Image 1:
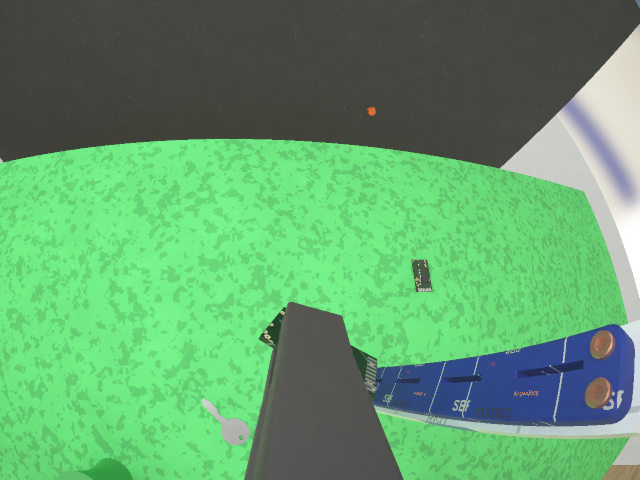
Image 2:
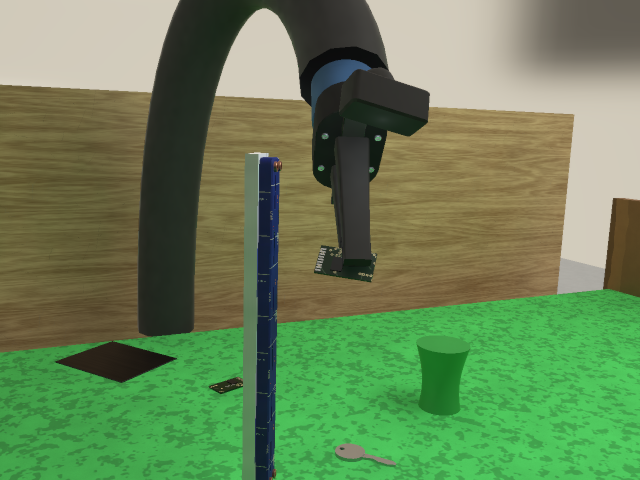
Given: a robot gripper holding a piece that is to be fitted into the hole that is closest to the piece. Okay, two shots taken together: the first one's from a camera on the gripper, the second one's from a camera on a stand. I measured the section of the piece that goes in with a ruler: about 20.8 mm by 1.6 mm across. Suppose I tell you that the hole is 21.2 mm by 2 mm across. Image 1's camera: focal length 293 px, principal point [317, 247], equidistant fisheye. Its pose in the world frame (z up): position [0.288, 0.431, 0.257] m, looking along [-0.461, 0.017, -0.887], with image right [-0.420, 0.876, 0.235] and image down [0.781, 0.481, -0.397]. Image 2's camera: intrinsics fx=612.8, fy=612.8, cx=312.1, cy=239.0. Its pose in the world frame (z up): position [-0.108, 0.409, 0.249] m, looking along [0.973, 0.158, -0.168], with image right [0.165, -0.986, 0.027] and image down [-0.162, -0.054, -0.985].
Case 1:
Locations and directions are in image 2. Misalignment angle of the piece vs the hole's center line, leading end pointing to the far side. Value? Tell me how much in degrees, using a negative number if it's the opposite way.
+2.6

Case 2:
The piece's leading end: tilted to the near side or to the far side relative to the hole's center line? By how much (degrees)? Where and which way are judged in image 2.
far side, 2.6 degrees

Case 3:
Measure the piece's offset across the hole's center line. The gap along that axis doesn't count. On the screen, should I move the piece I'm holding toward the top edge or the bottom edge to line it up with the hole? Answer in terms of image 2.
top

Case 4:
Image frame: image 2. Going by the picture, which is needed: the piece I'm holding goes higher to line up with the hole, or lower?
higher

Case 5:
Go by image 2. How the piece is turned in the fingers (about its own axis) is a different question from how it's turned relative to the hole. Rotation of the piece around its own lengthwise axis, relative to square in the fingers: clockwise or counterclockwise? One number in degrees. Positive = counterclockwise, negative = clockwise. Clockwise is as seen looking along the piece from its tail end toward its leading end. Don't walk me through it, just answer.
+1.7

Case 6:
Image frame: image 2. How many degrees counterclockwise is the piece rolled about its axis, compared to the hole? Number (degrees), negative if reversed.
-43.6

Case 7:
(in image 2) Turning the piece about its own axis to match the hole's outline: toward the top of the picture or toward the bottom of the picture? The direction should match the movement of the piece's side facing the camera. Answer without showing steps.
down

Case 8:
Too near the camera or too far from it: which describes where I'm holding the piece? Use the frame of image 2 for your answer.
Too far from it.

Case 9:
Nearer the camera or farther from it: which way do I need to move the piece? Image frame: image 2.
Nearer the camera.

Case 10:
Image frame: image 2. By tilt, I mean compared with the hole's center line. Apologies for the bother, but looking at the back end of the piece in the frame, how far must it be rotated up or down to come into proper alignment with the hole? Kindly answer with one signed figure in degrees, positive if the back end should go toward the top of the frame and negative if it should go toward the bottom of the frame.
+5.4°

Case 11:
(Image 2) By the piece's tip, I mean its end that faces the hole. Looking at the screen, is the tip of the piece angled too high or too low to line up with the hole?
Too high

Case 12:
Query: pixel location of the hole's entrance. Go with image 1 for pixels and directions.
[459, 379]

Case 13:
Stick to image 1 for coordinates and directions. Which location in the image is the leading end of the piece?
[375, 378]

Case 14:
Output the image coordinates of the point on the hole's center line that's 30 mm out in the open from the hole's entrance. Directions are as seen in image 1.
[387, 345]

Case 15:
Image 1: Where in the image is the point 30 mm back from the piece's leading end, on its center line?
[291, 333]

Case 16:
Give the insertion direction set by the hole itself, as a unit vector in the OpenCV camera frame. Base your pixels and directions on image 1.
[0.88, 0.48, 0.02]

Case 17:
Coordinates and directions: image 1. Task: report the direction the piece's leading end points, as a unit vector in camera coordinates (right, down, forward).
[0.86, 0.49, -0.09]

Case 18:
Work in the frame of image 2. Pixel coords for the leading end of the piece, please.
[317, 258]

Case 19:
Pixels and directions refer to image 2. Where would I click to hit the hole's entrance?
[274, 248]

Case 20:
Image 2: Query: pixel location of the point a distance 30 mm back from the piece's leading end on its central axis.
[363, 266]

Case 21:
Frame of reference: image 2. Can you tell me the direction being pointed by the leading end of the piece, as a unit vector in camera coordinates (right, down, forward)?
[-0.97, -0.15, 0.20]

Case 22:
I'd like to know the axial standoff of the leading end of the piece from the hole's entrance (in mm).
26.5 mm

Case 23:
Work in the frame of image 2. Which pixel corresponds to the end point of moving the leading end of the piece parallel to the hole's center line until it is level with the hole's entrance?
[277, 256]

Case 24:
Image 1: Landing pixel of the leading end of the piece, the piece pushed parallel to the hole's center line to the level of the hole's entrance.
[438, 404]

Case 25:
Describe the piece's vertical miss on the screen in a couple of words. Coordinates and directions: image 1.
Too far down

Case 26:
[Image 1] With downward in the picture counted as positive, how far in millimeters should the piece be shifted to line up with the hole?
-10.7 mm

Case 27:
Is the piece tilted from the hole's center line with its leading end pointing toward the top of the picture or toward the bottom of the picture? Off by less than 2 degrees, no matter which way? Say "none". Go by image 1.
down
